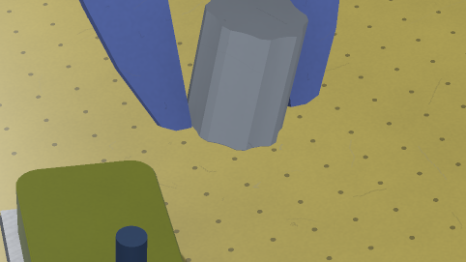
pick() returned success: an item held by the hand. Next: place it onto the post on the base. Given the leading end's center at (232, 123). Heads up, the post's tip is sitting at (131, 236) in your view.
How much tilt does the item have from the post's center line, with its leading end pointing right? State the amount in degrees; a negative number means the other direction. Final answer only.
-7
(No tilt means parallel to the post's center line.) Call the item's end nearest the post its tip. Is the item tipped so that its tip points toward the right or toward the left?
Its tip points toward the left.
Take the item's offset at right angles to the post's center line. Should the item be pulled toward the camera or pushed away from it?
pulled
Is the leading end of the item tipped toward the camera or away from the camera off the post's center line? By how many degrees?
Toward, 5 degrees
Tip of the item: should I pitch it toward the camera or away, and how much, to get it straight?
Away, 5°
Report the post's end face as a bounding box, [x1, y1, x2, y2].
[115, 225, 147, 247]
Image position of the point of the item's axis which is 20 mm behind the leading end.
(255, 22)
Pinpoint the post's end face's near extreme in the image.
(130, 247)
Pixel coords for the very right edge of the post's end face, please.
(147, 237)
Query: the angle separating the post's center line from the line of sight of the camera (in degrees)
48 degrees
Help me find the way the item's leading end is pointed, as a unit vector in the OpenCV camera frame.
[-0.21, 0.78, 0.58]
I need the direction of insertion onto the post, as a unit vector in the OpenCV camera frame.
[-0.10, 0.74, 0.67]
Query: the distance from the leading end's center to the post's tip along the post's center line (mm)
26.7 mm
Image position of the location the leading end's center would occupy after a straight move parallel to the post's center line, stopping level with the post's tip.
(223, 237)
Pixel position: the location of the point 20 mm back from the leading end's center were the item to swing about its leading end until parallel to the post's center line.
(240, 26)
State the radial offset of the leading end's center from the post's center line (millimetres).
17.0 mm
